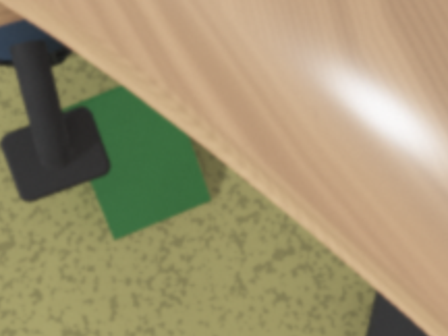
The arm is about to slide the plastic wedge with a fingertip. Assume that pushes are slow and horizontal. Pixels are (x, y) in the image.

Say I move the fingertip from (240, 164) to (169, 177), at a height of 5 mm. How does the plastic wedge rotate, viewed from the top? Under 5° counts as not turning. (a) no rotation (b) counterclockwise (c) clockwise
c
